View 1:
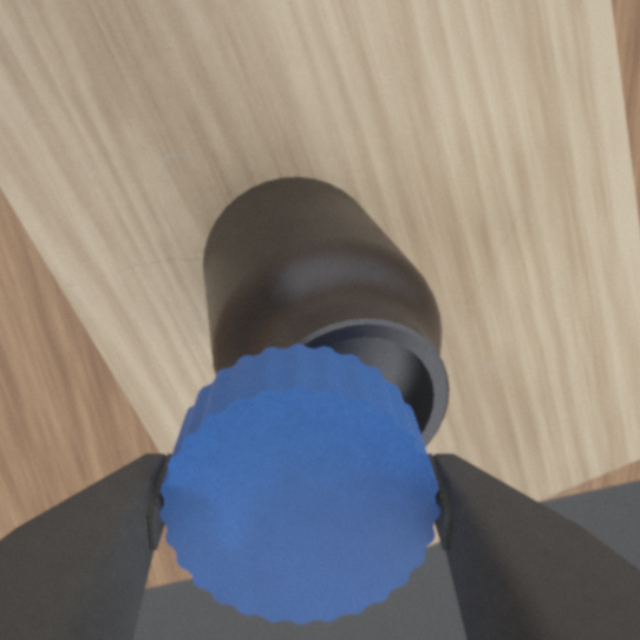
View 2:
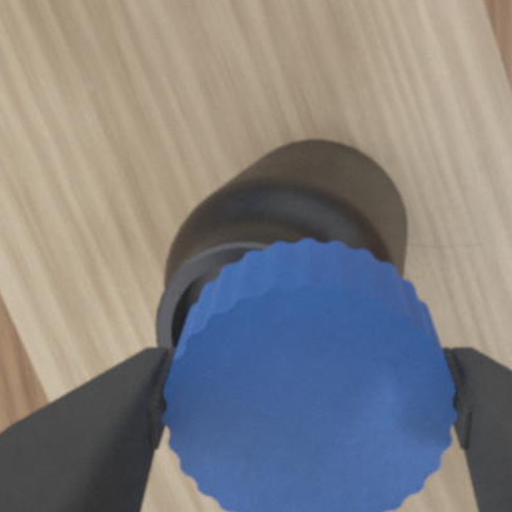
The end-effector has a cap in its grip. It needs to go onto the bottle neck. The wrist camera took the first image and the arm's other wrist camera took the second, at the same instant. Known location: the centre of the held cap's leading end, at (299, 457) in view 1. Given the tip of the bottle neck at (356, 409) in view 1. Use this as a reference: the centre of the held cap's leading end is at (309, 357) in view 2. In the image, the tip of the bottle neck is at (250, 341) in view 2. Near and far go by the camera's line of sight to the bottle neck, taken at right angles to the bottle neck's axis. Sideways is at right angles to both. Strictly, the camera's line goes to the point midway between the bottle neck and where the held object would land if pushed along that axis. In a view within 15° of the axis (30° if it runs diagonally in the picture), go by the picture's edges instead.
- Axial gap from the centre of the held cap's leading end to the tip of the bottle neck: 12.1 mm
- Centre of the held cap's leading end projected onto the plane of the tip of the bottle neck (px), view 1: (291, 426)
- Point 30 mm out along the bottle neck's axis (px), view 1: (392, 490)
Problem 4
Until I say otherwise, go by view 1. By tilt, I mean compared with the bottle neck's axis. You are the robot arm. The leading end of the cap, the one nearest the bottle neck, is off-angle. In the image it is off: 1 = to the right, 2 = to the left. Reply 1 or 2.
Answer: 1
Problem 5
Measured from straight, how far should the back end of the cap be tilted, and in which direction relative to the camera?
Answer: 9°, away from the camera
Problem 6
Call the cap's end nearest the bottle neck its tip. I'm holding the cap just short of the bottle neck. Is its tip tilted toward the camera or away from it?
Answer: Away from the camera.
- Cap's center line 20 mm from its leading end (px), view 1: (299, 510)
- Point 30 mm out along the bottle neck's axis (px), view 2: (212, 406)
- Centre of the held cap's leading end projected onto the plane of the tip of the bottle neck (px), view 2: (318, 333)
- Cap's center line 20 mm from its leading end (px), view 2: (309, 414)
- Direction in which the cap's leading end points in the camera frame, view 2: [0.00, -0.33, 0.94]
